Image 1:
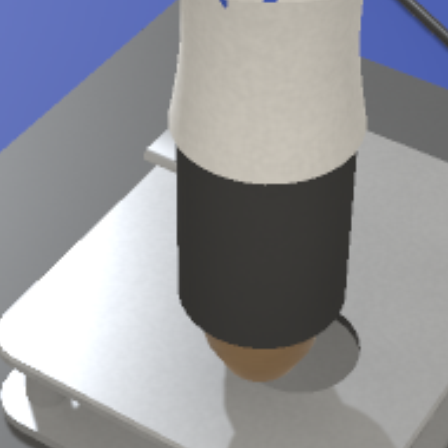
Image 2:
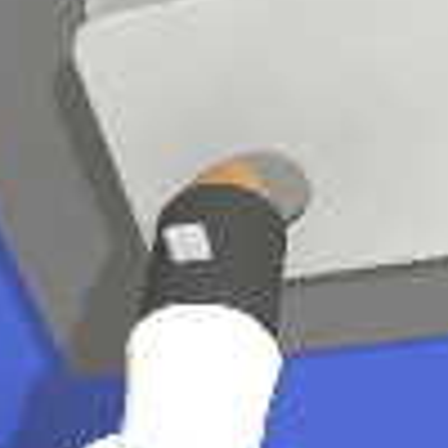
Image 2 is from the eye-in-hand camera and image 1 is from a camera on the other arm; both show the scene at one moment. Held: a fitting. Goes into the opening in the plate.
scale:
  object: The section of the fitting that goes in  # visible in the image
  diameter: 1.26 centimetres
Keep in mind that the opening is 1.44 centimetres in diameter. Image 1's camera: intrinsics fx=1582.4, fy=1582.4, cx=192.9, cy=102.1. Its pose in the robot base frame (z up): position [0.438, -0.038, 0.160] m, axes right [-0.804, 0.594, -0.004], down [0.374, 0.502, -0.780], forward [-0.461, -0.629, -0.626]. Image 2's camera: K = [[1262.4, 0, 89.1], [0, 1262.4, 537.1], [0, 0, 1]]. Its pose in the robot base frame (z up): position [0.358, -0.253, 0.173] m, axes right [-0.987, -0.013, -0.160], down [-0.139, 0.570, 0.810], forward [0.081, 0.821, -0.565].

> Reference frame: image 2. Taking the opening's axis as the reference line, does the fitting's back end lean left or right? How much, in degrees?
0°
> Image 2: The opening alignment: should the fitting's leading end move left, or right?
Right
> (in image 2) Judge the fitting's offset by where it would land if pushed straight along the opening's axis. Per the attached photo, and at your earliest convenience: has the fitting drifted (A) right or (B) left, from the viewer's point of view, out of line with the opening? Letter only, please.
B
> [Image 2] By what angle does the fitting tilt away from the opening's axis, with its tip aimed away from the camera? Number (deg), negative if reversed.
0
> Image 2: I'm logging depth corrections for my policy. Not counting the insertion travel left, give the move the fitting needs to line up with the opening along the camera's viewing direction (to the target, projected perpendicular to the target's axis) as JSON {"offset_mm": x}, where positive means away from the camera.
{"offset_mm": 1.1}
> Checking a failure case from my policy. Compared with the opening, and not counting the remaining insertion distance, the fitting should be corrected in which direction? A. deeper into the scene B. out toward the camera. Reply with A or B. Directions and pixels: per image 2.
A
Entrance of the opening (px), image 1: (297, 344)
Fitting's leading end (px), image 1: (259, 354)
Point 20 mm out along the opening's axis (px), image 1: (304, 216)
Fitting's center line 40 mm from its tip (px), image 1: (268, 75)
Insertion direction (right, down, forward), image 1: [0.00, 0.78, 0.63]
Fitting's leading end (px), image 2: (228, 185)
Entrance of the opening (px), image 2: (260, 192)
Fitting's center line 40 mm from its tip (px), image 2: (197, 391)
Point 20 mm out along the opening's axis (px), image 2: (248, 288)
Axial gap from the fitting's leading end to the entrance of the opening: 0.6 mm
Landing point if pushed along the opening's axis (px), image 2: (229, 182)
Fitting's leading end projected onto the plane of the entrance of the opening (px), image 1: (259, 357)
